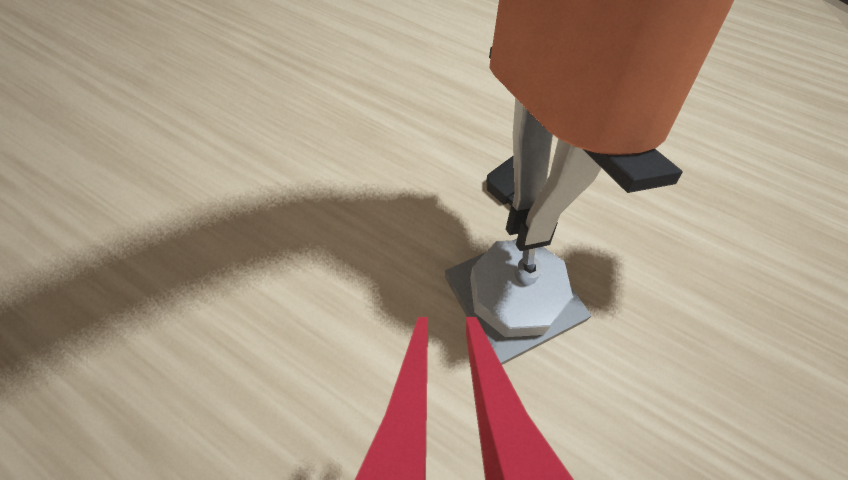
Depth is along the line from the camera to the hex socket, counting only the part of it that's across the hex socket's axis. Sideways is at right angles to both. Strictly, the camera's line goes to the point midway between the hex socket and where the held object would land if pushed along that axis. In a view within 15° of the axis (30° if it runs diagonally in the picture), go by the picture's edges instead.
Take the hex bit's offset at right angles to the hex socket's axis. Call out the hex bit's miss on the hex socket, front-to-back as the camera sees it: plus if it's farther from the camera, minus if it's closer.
+2 mm
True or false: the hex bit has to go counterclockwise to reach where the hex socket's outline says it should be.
True.
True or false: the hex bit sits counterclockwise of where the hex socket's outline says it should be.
False.
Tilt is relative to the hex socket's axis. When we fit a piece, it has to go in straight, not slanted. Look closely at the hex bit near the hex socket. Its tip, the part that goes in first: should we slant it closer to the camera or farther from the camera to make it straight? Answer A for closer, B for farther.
B
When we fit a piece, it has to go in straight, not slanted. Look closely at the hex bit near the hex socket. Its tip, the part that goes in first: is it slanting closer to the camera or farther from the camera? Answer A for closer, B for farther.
A
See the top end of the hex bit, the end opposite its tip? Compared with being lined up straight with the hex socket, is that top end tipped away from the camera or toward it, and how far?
Away from the camera, 9 degrees.
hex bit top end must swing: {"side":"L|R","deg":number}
{"side":"R","deg":12}
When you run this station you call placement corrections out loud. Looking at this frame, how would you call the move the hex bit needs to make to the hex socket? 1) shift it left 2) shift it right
2
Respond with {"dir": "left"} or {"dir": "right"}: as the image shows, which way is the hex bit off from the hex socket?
{"dir": "left"}
